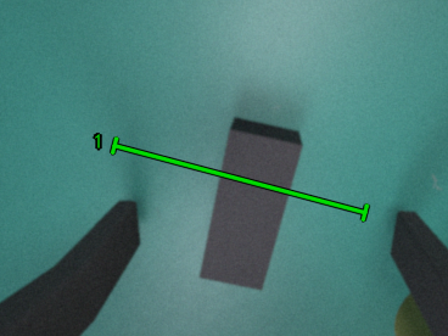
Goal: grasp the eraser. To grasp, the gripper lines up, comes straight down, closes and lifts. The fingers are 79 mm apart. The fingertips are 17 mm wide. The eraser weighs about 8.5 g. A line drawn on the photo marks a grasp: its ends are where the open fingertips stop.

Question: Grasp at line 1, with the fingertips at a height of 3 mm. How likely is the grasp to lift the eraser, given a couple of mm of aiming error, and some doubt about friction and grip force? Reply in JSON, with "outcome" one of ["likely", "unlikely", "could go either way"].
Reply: {"outcome": "likely"}
